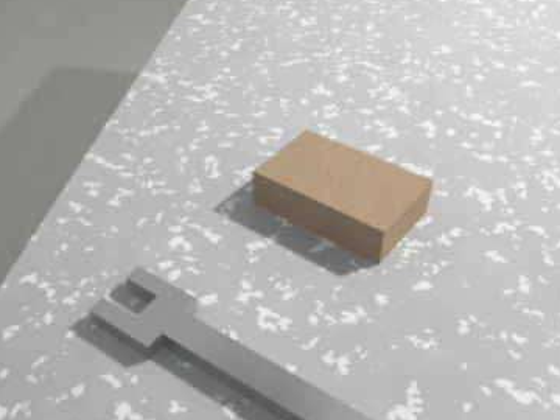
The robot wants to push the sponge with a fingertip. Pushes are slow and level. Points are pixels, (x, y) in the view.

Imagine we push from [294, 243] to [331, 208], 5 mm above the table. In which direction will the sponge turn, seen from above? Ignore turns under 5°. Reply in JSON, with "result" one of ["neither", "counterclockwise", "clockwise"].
{"result": "neither"}
